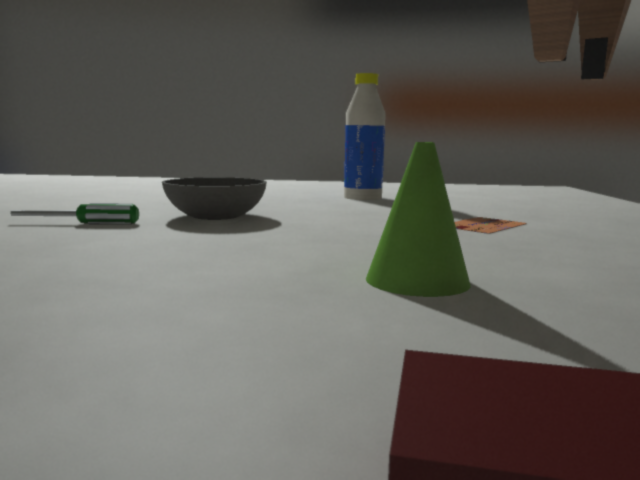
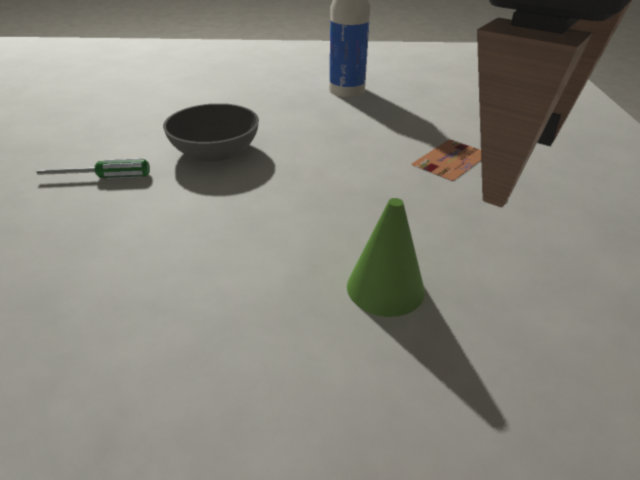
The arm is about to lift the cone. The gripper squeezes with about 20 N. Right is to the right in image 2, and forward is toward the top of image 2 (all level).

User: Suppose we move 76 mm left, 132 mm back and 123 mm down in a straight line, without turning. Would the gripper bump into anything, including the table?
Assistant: Yes.
